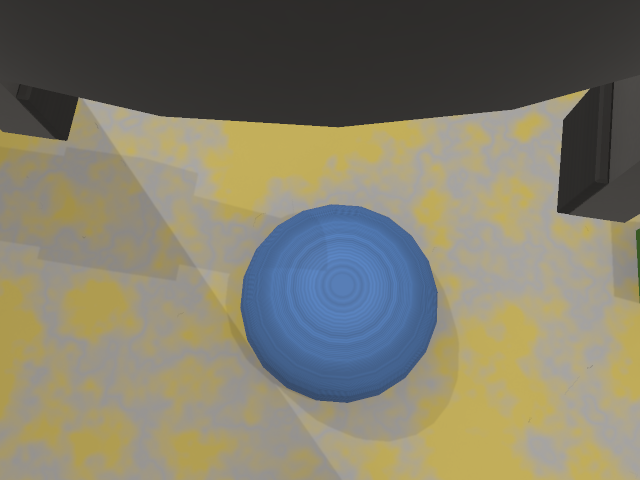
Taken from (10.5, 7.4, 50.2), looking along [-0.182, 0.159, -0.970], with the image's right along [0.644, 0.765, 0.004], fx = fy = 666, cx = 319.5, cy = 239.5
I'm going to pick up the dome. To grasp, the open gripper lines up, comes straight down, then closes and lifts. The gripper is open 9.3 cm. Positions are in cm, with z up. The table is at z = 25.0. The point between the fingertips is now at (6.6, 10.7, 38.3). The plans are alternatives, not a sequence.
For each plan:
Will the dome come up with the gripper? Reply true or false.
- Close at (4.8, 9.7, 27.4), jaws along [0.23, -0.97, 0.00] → false
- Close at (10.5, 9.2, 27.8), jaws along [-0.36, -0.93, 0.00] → false
